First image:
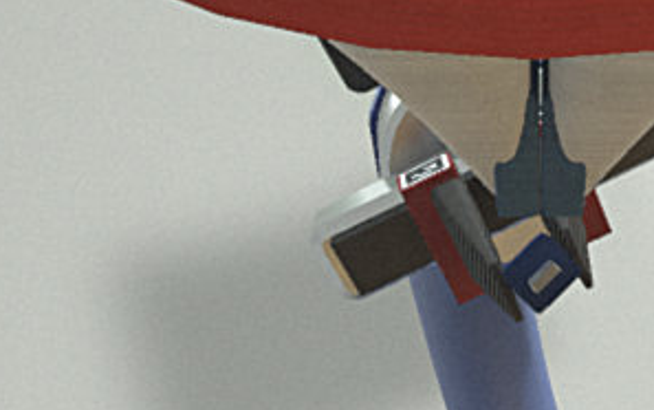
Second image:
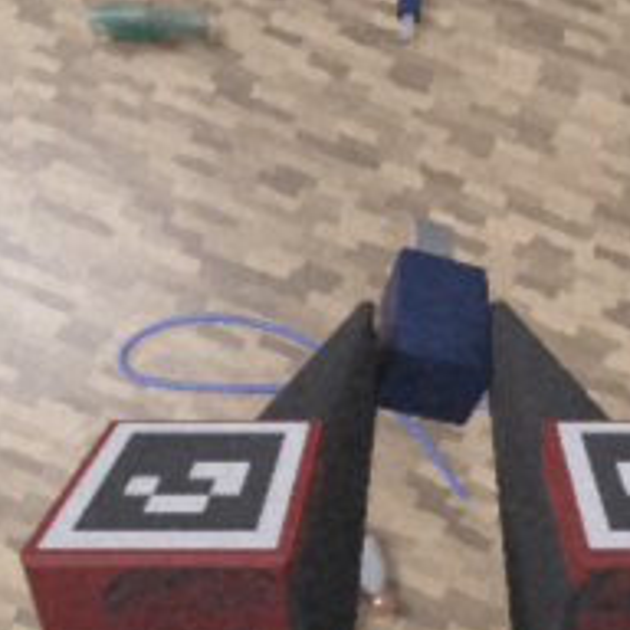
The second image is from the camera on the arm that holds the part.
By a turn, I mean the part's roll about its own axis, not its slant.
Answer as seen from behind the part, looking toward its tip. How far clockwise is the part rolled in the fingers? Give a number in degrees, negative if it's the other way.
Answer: +19
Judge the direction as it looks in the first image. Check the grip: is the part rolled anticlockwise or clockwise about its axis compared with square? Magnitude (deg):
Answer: 19 degrees anticlockwise
